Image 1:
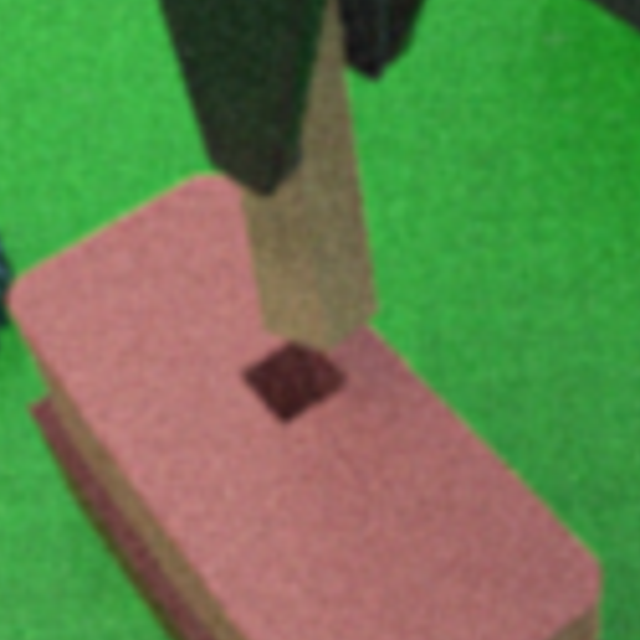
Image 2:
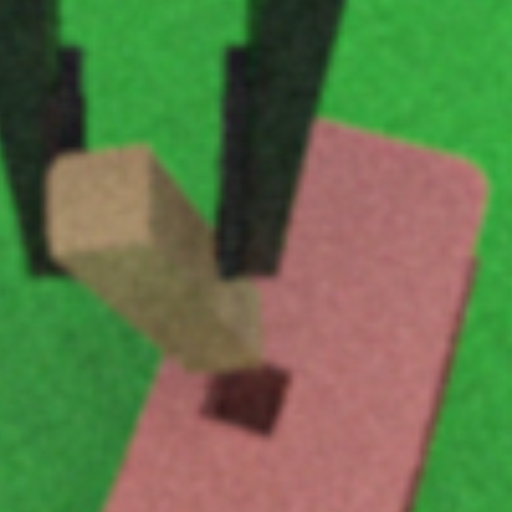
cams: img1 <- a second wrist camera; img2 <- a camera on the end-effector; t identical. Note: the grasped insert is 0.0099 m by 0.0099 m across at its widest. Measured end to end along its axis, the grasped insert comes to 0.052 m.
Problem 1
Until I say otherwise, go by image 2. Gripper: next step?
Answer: Swing the grasped insert's top 14 degrees to the right and 15 degrees away from the viewer, pivoting on its bottom. Roll it 19 degrees clockwise, as seen from its top. Move the grasped insert 3.5 mm to the right and 3.2 mm toward the viewer. Then guide it straight in.
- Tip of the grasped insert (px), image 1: (321, 321)
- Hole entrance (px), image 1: (294, 376)
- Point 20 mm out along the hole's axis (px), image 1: (270, 275)
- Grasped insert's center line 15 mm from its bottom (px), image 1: (304, 210)
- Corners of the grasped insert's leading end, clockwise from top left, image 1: (264, 331), (315, 293), (378, 311), (327, 352)
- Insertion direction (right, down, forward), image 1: [0.13, 0.74, 0.66]
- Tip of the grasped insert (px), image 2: (225, 333)
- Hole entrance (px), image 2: (245, 392)
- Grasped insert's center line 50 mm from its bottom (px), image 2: (106, 207)
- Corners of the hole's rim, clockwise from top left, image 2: (221, 349), (293, 371), (271, 437), (197, 414)
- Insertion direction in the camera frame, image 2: [0.00, 0.55, 0.84]
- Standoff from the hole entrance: 10.2 mm
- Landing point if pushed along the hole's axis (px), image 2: (222, 368)
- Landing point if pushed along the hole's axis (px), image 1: (331, 371)
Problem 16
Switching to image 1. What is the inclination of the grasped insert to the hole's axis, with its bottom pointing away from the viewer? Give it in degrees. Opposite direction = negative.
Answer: -21
